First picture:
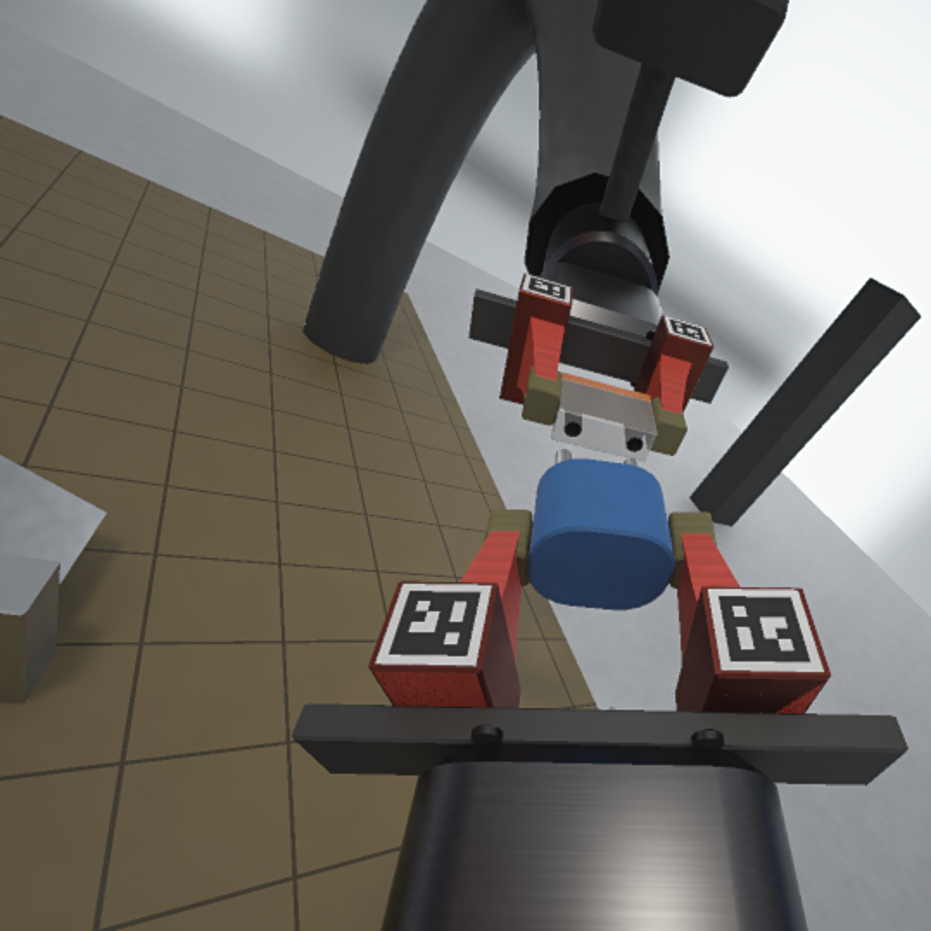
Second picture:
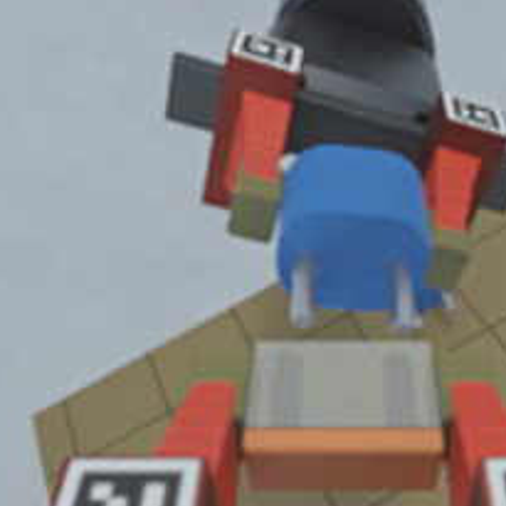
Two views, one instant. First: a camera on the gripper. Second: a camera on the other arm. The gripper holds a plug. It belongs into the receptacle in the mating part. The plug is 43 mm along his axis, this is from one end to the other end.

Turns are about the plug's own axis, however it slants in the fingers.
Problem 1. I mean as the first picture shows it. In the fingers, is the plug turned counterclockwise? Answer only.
No

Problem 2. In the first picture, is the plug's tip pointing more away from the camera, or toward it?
Away
